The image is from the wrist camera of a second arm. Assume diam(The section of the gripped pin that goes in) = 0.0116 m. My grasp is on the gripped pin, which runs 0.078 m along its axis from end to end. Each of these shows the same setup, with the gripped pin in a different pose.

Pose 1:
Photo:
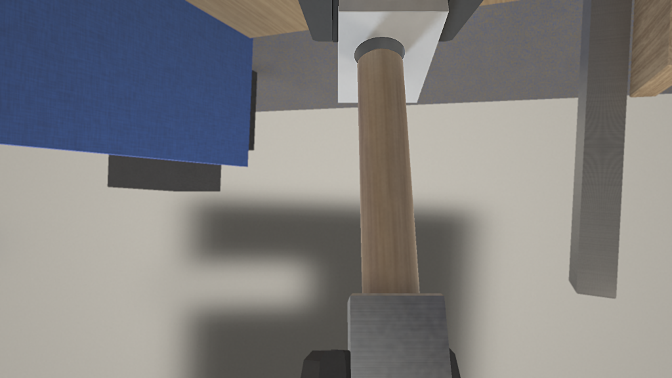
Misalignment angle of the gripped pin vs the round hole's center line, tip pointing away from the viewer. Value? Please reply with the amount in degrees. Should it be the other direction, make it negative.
0.0
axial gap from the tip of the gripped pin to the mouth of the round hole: 2 mm

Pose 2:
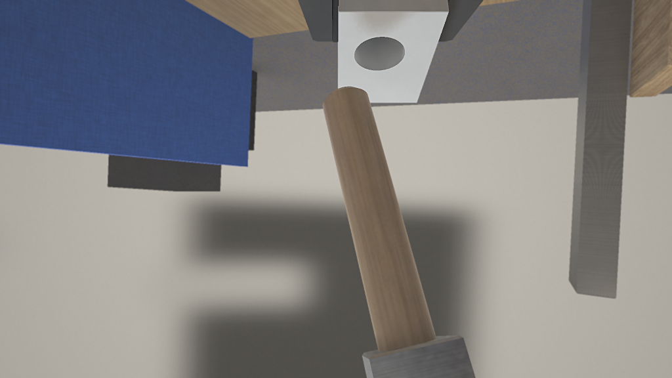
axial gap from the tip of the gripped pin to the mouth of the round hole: 12 mm

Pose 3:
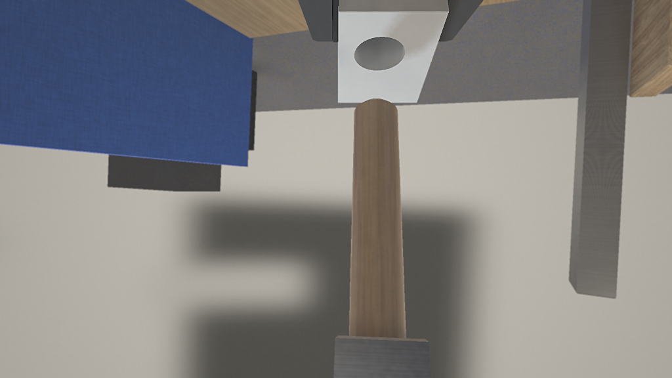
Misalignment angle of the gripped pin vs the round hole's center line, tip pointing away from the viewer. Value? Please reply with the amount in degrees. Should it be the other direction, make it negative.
5.8
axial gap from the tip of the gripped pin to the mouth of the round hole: 10 mm

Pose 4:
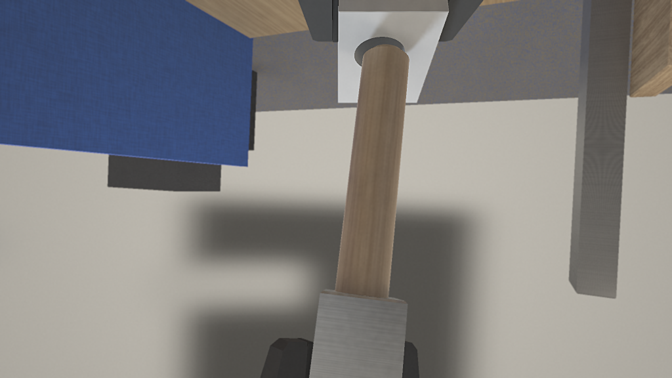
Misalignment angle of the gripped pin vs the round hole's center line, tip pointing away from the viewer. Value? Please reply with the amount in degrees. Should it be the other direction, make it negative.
-5.8
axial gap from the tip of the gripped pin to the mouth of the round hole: 1 mm

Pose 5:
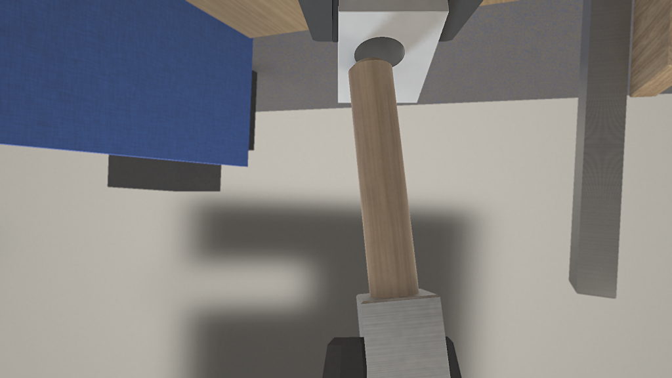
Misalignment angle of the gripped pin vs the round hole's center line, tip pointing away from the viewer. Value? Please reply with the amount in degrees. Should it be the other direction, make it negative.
-10.8
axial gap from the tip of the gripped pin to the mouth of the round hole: 1 mm

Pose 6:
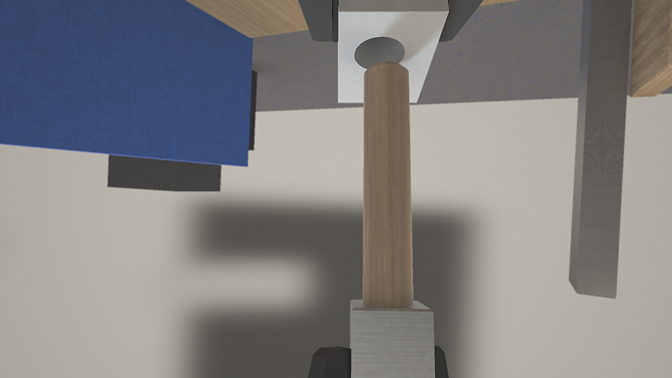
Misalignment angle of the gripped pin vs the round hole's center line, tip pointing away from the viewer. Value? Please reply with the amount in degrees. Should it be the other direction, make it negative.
-10.2
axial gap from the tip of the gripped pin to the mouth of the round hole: 3 mm

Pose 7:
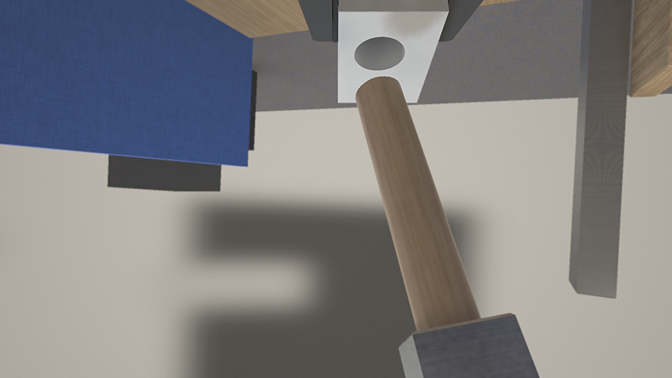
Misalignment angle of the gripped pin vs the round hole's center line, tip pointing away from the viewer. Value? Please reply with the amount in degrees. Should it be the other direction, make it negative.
7.2
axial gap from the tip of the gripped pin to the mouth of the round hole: 9 mm

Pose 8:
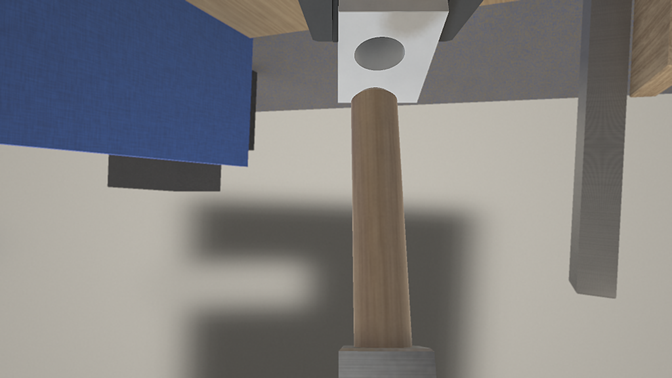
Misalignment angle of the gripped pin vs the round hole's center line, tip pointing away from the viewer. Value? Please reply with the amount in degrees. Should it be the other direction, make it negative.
0.0
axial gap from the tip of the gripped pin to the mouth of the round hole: 11 mm
